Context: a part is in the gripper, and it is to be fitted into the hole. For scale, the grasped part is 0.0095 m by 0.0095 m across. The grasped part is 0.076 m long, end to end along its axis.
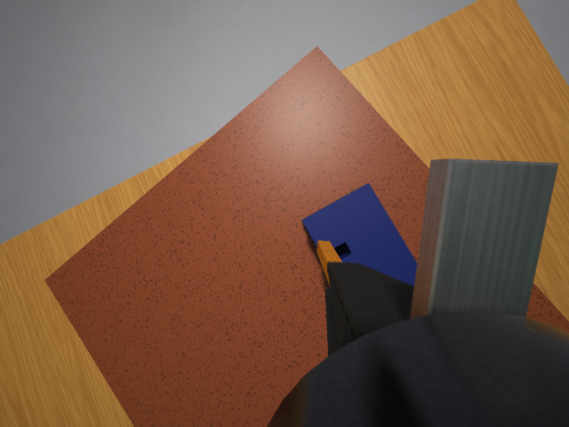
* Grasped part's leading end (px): [323, 246]
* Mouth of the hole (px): [342, 251]
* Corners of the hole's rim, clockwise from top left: [333, 248], [345, 242], [352, 253], [340, 259]
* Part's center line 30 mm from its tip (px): [329, 259]
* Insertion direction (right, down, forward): [0.14, 0.06, 0.99]
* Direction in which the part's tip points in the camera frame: [0.01, -0.16, 0.99]
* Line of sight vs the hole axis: 7°

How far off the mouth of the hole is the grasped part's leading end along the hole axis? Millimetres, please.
Unclear when looking along the axis: probably 0 to 18 mm. A look from the side would help.
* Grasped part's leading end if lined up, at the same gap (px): [343, 251]
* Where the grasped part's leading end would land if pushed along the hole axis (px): [323, 246]
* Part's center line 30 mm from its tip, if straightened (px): [323, 249]

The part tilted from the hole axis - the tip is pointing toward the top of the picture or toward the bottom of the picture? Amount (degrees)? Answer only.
Up, 13°

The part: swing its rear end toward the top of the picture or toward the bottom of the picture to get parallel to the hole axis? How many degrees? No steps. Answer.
Up, 13°

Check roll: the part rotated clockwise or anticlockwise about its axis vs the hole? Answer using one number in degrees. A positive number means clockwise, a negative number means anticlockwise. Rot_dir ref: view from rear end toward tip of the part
32

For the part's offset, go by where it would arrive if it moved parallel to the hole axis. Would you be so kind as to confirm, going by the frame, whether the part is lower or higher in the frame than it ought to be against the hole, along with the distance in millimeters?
Higher, 4 mm

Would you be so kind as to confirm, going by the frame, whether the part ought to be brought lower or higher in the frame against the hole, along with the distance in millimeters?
Lower, 4 mm

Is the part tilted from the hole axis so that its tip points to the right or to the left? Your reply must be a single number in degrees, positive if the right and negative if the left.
-7

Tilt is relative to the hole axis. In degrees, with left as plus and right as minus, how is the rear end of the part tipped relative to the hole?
-7°
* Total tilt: 15°
